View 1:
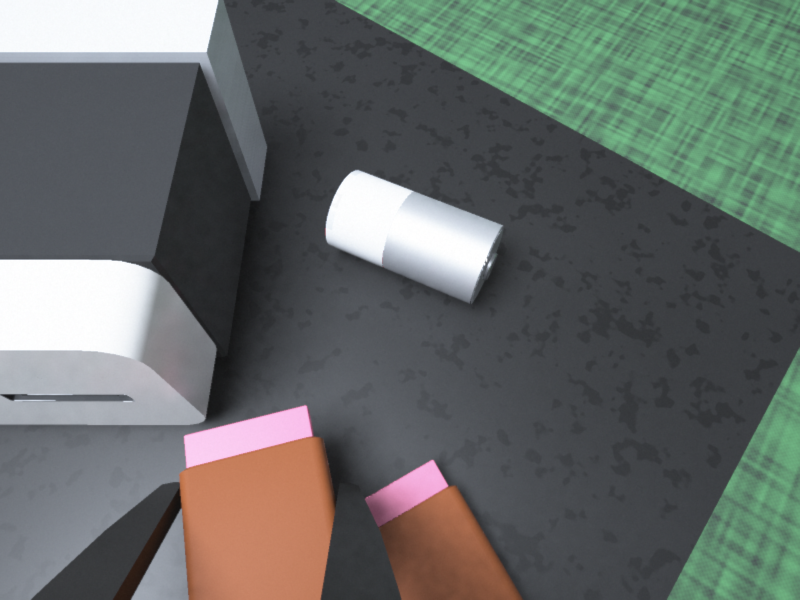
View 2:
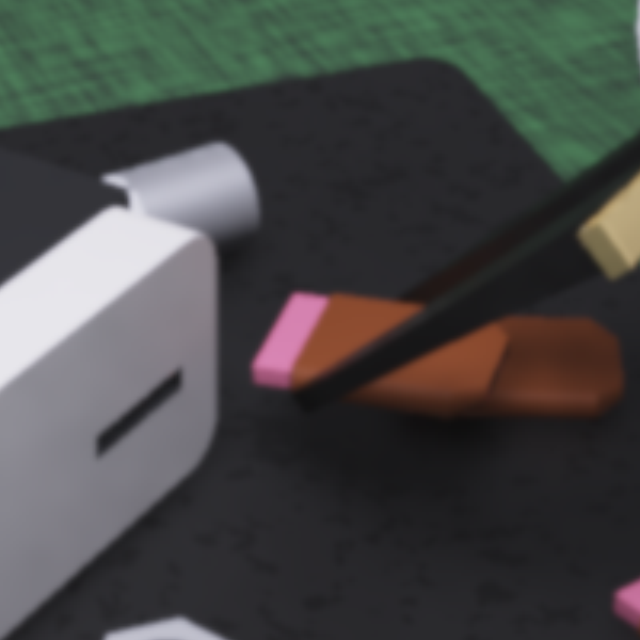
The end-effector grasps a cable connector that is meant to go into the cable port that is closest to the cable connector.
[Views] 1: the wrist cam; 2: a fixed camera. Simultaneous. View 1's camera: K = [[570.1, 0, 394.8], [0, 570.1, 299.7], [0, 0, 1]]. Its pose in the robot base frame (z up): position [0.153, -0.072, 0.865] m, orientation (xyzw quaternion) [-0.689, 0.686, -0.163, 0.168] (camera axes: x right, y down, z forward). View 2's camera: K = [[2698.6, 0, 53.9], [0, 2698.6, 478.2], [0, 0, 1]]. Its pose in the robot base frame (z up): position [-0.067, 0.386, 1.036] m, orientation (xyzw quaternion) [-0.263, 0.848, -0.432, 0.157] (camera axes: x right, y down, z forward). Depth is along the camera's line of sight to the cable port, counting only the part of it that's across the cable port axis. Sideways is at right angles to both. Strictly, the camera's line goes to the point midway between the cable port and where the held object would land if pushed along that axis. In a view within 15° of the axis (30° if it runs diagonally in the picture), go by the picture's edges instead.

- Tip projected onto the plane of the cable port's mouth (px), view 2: [255, 331]
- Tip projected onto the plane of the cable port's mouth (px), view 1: [250, 403]
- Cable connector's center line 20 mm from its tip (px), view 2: [364, 350]
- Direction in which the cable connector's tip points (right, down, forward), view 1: [-0.25, -0.85, 0.46]
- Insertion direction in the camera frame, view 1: [0.01, -0.89, 0.46]
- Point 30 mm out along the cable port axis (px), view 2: [264, 456]
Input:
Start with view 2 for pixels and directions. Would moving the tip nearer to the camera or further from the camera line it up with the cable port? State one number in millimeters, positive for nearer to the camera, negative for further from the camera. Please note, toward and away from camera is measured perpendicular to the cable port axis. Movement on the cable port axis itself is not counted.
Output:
37
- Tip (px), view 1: [248, 422]
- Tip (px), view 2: [274, 337]
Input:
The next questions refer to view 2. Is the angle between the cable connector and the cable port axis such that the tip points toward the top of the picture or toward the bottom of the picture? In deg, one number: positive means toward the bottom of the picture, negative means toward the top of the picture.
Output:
10
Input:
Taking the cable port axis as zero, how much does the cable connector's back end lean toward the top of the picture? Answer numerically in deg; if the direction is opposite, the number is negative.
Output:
10
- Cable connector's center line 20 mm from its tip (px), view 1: [259, 504]
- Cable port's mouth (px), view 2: [139, 412]
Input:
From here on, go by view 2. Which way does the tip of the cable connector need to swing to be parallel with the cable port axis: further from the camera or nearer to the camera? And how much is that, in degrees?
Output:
11° further
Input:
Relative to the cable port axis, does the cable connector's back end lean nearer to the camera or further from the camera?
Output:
Further
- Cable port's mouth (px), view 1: [68, 397]
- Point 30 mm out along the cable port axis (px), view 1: [32, 527]
